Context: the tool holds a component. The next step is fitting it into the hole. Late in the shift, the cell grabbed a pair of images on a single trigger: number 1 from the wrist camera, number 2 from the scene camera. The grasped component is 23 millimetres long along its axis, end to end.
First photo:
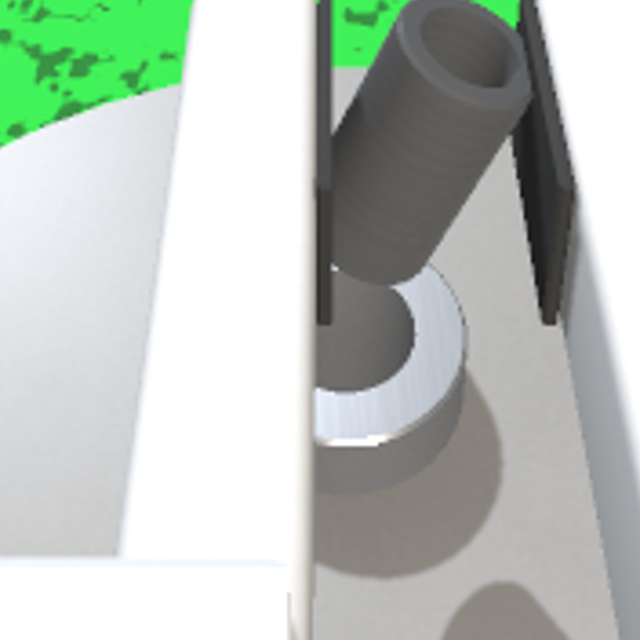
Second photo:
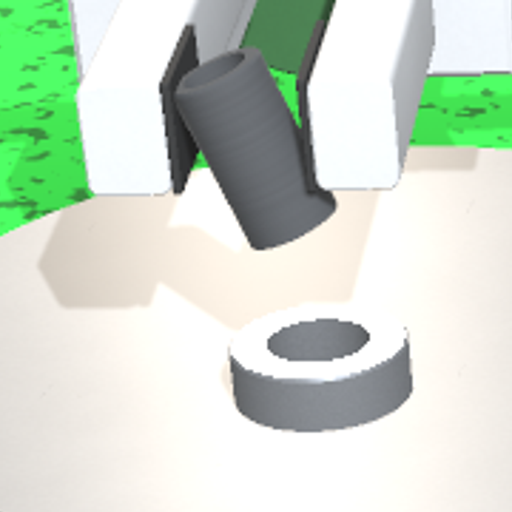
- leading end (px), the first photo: x=365, y=223
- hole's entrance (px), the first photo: x=344, y=328
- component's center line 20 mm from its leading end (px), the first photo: x=455, y=70
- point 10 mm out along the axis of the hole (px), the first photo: x=345, y=258
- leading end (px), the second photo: x=293, y=224
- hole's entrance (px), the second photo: x=318, y=340
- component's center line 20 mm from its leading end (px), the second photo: x=224, y=90
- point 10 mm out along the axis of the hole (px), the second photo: x=311, y=271
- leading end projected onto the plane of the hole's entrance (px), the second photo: x=306, y=336
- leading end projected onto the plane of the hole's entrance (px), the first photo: x=363, y=340
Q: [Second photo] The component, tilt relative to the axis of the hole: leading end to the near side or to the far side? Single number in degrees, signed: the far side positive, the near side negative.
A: -5
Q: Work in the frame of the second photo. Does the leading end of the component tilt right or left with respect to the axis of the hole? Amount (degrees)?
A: right, 21°
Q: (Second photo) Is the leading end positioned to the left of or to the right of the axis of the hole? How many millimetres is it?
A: left, 1.6 mm
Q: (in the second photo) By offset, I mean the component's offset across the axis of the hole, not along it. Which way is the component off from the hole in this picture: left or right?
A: left
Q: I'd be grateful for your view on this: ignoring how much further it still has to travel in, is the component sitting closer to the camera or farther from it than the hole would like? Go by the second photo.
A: farther
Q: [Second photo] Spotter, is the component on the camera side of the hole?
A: No
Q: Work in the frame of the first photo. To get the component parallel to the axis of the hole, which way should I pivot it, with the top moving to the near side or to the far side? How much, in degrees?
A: far side, 1°
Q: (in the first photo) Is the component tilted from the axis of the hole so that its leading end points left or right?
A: left
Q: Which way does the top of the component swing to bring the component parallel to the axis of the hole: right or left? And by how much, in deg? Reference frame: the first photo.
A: left, 21°
